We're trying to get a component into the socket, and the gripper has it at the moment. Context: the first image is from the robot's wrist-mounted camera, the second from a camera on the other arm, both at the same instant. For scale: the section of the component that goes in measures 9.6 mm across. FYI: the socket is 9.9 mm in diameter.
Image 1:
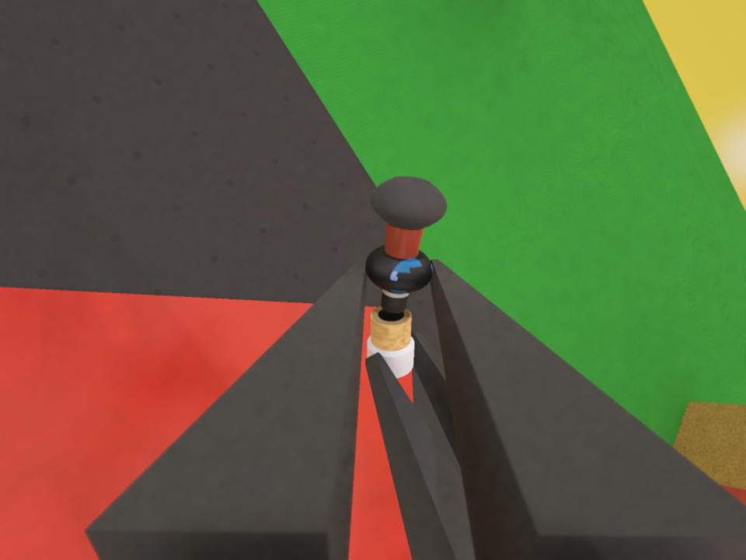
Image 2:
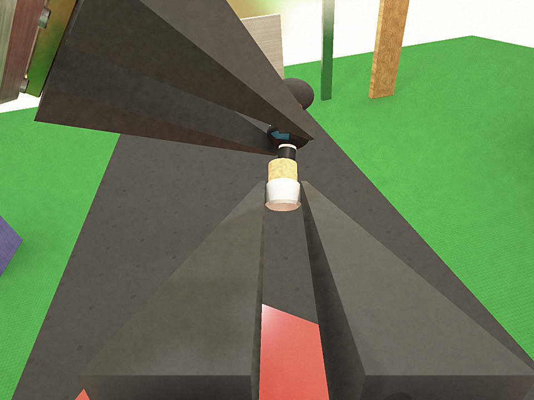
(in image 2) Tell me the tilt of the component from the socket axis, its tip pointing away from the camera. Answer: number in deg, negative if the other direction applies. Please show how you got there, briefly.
Tip at (286, 161)
30 mm back along its center line: (290, 111)
If it were straight, that would be at (285, 113)
The difference has a component of 2.0 px closer to the camera
At about 1.03 px/mm, that's 2.0 / 1.03 = 1.9 mm
Its back end leans asin(1.9 / 30) = 4° that way, so its tip points farther from the camera
So: +4

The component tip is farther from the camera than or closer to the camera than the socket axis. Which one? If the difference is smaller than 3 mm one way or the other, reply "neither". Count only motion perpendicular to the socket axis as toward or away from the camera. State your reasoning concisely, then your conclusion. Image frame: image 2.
Image 2: tip at (286, 161), socket at (282, 164)
Image 1: tip at (393, 307), socket at (391, 314)
Let g be the gap along the axis, d the offset away from image 2's camera, and s the offset to the right in image 2
s ≈ 2.0 mm
In image 2 it looks 1.4 mm out along the axis: 0.91 g - 0.42 d = 1.4
In image 1 it looks 2.8 mm out along the axis: 0.85 g + 0.39 d + 0.36 s = 2.8
Solving: g = 2.0 mm, d = 1.0 mm
So: neither

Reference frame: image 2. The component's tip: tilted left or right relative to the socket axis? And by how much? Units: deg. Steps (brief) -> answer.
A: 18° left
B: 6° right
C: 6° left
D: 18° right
Tip at (286, 161)
30 mm back along its center line: (290, 111)
If it were straight, that would be at (285, 113)
The difference has a component of 5.1 px right
At about 1.76 px/mm, that's 5.1 / 1.76 = 2.9 mm
Its back end leans asin(2.9 / 30) = 6° that way, so its tip points left
So: C
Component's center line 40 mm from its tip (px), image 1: (408, 202)
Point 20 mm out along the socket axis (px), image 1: (391, 265)
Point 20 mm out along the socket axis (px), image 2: (282, 131)
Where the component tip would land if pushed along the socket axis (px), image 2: (286, 164)
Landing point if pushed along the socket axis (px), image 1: (393, 311)

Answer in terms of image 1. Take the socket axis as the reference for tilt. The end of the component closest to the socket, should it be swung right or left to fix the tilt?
It should be swung right.

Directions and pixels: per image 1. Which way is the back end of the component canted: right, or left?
It's canted right.
